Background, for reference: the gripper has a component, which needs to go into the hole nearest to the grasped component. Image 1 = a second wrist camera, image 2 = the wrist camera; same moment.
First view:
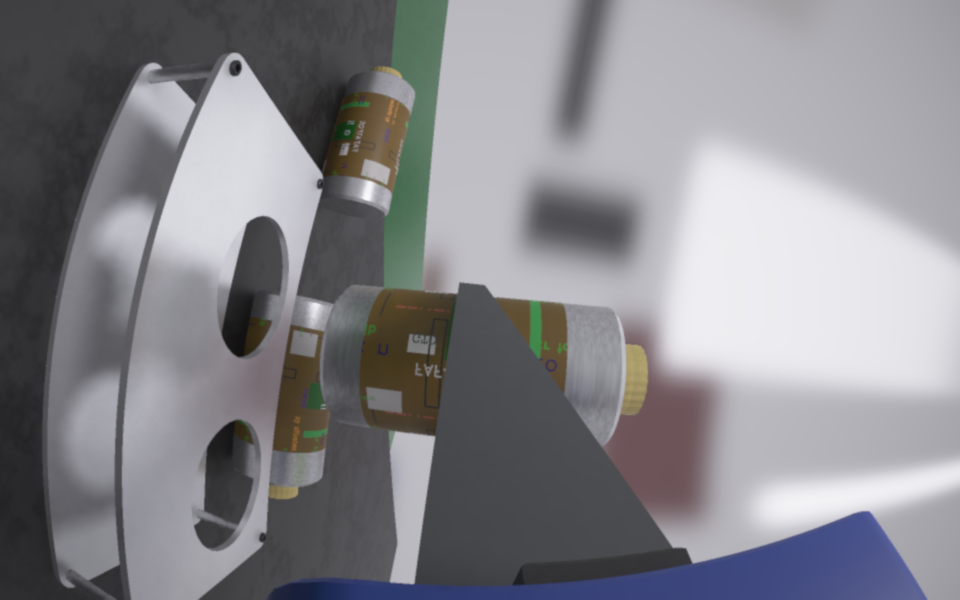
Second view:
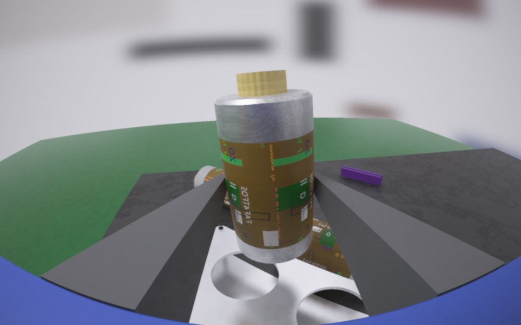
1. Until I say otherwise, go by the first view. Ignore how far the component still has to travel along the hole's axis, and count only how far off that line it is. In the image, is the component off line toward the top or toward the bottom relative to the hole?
Toward the bottom
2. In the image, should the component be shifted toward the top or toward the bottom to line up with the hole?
Toward the top
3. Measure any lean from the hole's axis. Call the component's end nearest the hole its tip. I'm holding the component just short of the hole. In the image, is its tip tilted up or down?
Down
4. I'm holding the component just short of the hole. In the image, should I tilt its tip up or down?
Up
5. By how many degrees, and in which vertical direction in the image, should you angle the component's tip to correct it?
3.5° up
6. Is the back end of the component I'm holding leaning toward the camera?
Yes.
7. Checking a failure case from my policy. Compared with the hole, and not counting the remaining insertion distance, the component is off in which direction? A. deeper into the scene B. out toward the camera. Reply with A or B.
A
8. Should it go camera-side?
Yes.
